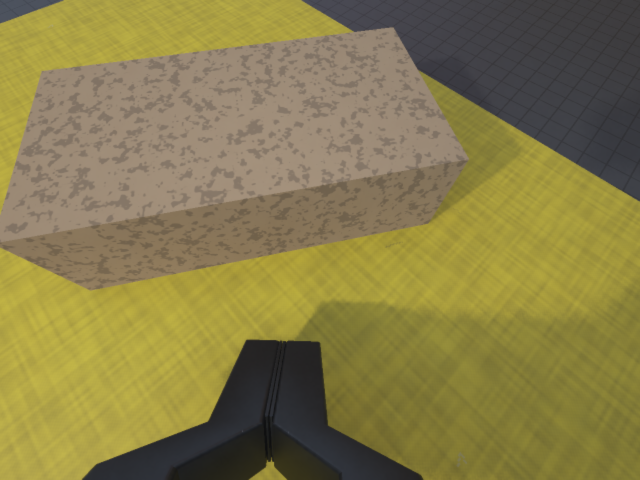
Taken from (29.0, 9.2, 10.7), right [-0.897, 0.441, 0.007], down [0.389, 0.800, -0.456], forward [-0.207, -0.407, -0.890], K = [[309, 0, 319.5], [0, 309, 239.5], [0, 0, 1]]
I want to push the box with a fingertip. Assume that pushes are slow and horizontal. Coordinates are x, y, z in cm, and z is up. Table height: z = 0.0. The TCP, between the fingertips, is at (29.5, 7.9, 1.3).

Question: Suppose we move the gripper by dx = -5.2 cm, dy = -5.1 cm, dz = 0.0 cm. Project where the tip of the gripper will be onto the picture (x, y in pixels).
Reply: (355, 171)

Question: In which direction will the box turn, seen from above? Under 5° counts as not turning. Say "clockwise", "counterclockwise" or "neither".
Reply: counterclockwise

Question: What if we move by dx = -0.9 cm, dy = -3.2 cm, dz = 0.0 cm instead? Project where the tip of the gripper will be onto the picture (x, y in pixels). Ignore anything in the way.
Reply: (270, 255)

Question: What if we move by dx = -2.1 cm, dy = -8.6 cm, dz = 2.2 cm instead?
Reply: (234, 90)

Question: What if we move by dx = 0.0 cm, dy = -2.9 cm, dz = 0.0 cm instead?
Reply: (247, 274)
